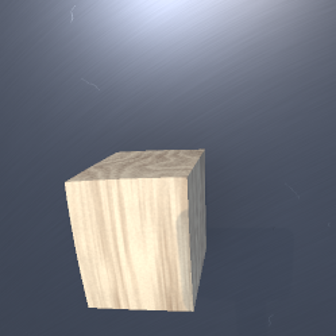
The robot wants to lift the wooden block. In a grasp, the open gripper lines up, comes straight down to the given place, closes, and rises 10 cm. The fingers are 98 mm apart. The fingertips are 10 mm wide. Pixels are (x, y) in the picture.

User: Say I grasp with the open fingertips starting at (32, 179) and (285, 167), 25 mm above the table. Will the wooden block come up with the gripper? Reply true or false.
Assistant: true
